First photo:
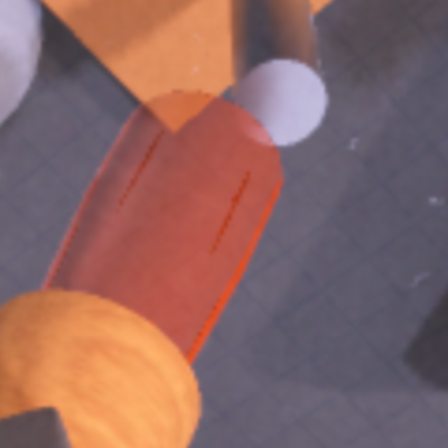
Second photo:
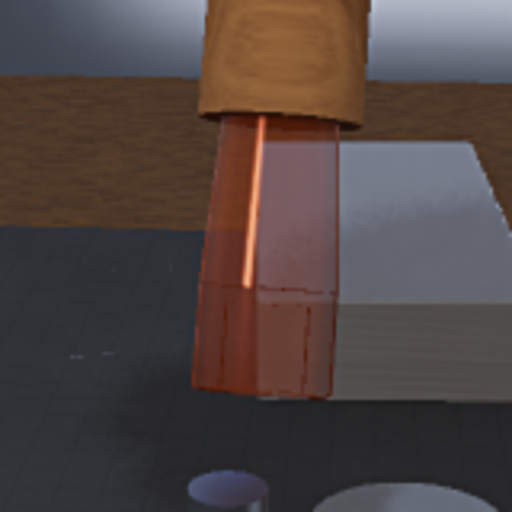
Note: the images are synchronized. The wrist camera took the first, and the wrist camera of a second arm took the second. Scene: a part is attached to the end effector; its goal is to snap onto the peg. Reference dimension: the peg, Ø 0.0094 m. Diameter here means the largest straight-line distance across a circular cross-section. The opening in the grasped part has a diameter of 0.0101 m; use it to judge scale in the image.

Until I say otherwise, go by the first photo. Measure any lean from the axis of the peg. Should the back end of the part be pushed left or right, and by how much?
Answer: Right, 18°
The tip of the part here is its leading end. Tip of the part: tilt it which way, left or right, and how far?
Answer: 18° to the left
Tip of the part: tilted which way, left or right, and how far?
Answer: 18° to the right
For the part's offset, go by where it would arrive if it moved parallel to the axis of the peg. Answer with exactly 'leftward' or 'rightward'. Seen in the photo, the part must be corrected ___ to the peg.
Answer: rightward
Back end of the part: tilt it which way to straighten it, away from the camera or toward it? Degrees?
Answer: Toward the camera, 10°
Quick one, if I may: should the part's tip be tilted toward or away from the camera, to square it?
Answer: Away
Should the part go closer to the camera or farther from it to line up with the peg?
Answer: Closer
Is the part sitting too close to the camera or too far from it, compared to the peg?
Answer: Too far
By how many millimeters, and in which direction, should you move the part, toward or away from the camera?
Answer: 1.8 mm toward the camera
